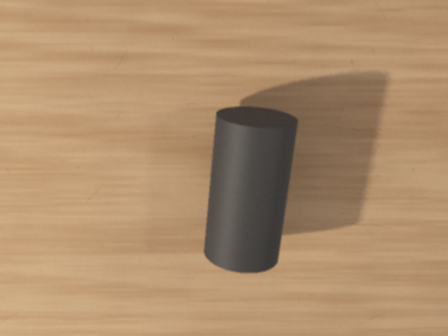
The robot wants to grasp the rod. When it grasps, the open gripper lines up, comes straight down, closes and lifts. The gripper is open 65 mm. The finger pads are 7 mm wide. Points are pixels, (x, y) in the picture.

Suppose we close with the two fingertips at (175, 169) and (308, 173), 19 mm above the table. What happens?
It's held firmly, and lifts cleanly.
